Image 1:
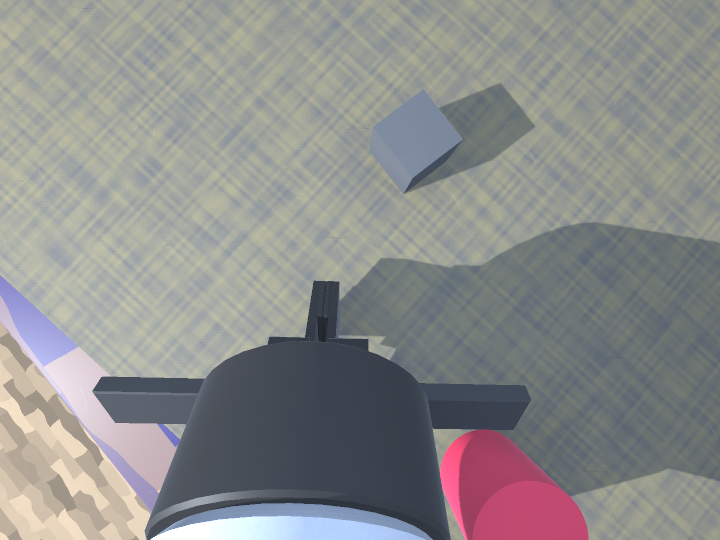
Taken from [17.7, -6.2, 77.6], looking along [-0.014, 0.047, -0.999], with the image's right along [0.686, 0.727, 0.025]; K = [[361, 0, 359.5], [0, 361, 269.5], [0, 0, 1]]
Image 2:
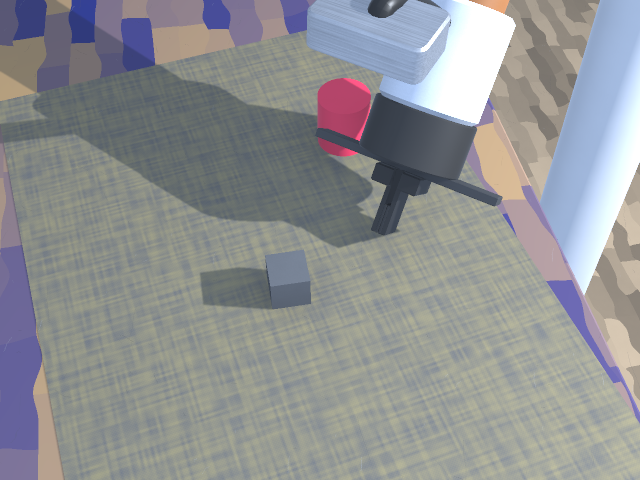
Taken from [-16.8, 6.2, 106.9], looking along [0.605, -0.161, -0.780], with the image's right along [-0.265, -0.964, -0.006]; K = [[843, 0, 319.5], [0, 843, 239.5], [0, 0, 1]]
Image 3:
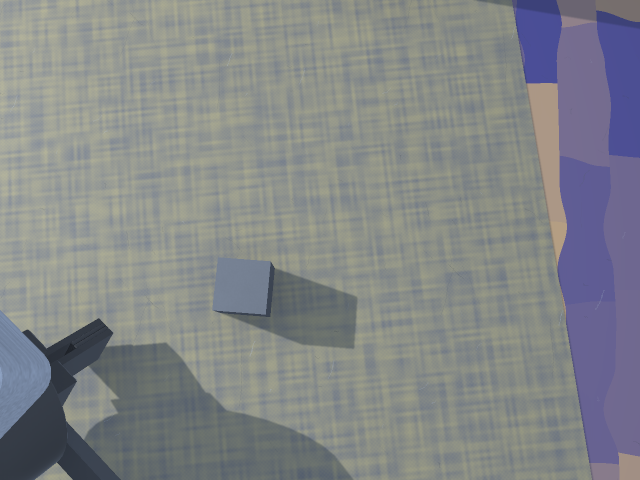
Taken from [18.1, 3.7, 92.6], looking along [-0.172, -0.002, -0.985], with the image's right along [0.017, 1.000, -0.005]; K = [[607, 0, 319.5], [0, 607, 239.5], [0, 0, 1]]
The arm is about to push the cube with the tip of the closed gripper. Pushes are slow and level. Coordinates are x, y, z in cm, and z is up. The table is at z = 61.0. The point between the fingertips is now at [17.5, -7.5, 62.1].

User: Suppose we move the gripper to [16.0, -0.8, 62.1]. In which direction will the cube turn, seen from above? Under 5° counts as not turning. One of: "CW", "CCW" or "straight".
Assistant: CCW
